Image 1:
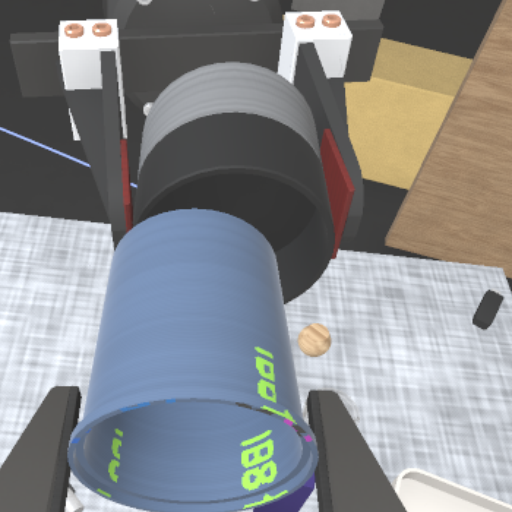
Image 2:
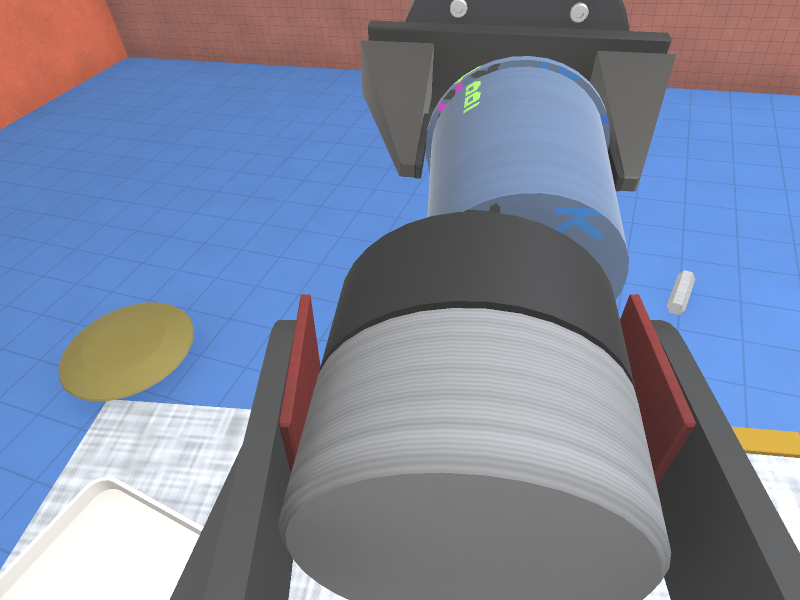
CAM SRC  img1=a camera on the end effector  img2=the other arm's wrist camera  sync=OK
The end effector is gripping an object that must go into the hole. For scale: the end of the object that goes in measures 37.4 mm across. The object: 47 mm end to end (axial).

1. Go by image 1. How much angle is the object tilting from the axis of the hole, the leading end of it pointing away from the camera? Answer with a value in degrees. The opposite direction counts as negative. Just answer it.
1

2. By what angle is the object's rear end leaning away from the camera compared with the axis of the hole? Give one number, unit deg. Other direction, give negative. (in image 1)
-1

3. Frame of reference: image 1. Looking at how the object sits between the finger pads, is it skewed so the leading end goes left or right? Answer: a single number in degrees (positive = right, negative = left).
-1

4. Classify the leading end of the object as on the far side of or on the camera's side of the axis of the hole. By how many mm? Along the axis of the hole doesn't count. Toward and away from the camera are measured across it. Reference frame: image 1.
camera's side, 3.2 mm

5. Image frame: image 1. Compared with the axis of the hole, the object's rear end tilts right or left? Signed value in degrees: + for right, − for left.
1
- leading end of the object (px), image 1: (194, 275)
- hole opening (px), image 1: (232, 252)
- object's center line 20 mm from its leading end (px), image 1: (193, 344)
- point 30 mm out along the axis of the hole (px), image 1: (235, 352)
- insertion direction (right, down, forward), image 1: [0.01, -0.80, 0.60]
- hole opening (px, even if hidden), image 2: (472, 322)
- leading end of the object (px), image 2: (523, 276)
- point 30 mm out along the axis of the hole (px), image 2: (476, 223)
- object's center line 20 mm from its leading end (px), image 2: (519, 212)
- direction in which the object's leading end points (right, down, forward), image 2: [-0.11, 0.71, -0.70]
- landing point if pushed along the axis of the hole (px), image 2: (525, 315)
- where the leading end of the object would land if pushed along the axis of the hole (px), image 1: (194, 242)
